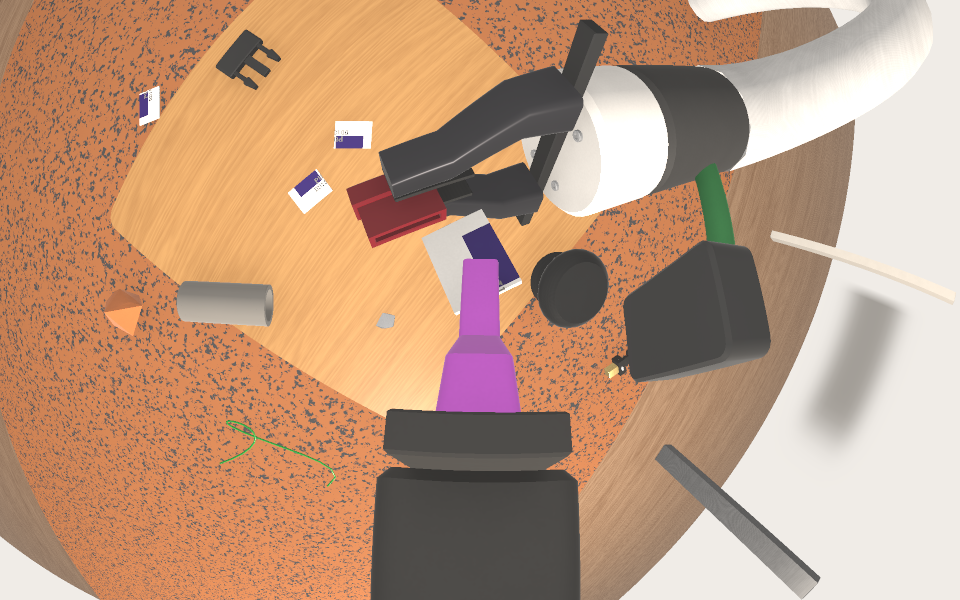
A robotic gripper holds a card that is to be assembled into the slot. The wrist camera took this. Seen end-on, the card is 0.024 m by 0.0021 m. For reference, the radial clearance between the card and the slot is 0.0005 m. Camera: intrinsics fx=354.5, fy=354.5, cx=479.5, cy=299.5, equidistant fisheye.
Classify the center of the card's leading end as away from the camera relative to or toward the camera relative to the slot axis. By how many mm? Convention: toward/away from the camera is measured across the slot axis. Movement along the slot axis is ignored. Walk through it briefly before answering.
Leading end at (451, 224), slot at (408, 228)
Gap along the axis ≈ 4.5 mm
Pushed straight in, it lands at (447, 214)
Its miss has a component of 4.4 px away from the camera
Scale that way ≈ 1.34 px/mm
Offset = 4.4 / 1.34 = 3.3 mm
=> Away, 3.3 mm
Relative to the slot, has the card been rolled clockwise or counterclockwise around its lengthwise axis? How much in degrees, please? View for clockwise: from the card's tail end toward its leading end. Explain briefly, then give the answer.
Across its leading end, its midline runs from (422, 239) to (481, 210)
Matched to the slot, that would run from (420, 235) to (482, 214)
So it's rolled about 13° counterclockwise
=> Counterclockwise, 13°
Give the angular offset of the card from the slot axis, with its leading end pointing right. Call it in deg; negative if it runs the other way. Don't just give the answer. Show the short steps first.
Leading end at (451, 224)
10 mm back along its center line: (462, 245)
If it were straight, that would be at (463, 246)
The difference has a component of 0.4 px left
At about 2.86 px/mm, that's 0.4 / 2.86 = 0.1 mm
Its tail end leans asin(0.1 / 10) = 1° that way, so its leading end points right
=> +1
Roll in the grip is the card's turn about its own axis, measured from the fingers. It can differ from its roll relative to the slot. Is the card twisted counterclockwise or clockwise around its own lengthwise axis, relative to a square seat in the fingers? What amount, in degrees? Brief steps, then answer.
Across its leading end, its midline runs from (422, 239) to (481, 210)
Square in the fingers, that would run from (420, 234) to (482, 215)
So it's rolled about 15° counterclockwise
=> Counterclockwise, 15°
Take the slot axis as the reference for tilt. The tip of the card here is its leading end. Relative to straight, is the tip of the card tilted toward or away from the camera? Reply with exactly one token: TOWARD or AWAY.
AWAY
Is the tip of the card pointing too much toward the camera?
No
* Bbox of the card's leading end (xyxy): [421, 208, 482, 240]
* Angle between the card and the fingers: 26°
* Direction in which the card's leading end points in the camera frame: [-0.40, -0.84, 0.37]
